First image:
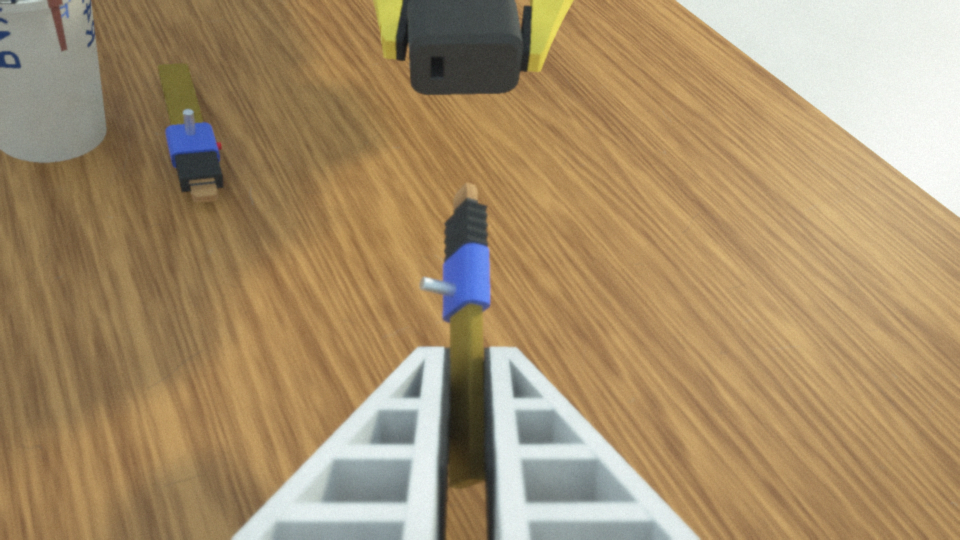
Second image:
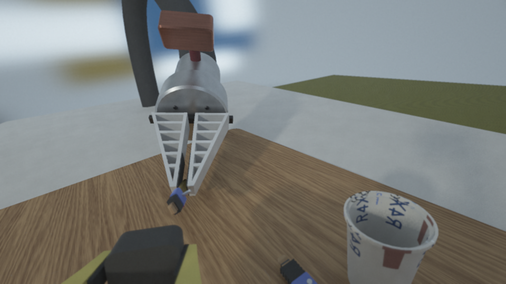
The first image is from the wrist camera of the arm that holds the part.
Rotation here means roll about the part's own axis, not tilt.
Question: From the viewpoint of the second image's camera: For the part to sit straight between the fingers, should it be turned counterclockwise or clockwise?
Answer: Clockwise

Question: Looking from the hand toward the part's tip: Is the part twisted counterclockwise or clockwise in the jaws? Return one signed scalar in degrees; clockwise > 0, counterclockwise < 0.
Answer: +28

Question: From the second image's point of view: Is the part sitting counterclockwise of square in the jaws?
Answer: Yes
